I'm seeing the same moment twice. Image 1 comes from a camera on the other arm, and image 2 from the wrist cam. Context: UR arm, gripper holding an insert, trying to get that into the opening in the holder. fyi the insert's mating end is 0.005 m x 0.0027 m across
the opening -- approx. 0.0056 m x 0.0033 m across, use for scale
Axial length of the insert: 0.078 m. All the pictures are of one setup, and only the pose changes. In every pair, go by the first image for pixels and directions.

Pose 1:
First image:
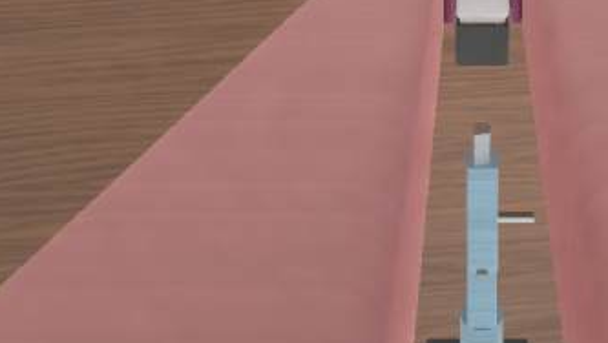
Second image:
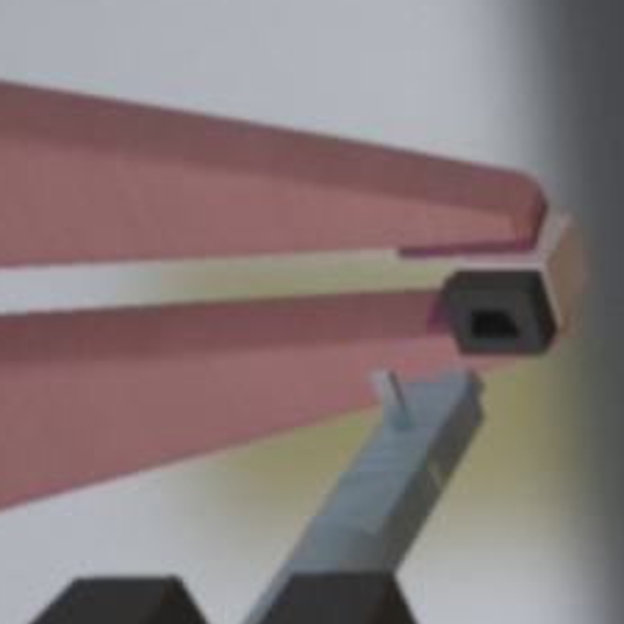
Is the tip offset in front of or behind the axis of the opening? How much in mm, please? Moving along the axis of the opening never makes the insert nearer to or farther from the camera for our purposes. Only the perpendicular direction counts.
0.0 mm
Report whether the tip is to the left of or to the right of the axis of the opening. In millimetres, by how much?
0.0 mm
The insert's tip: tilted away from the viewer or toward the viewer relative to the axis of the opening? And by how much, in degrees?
0 degrees
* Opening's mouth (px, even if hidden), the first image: (482, 53)

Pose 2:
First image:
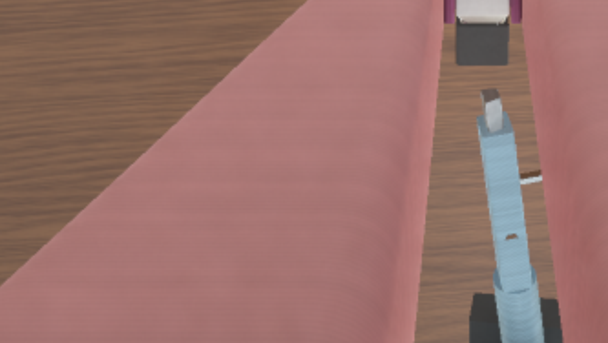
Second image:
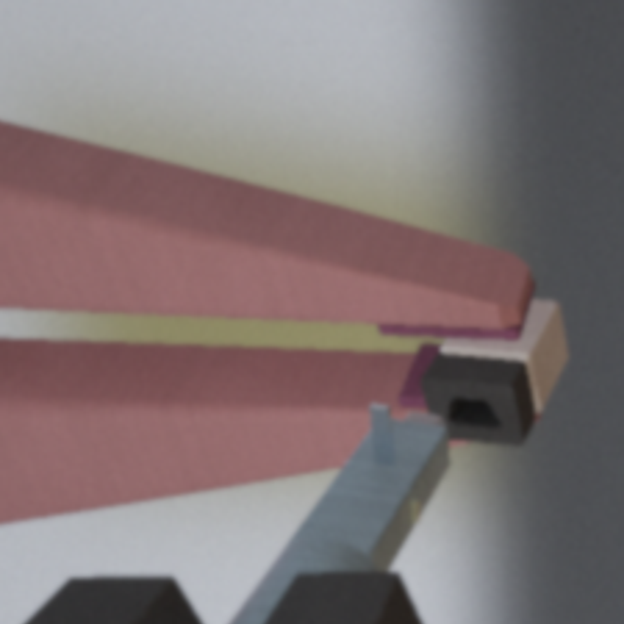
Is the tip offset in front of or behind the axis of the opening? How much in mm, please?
In front, 3.2 mm
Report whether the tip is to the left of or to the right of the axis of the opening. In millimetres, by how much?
Right, 1.4 mm
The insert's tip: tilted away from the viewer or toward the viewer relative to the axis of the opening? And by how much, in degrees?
Toward, 5 degrees
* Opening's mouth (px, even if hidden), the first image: (482, 53)
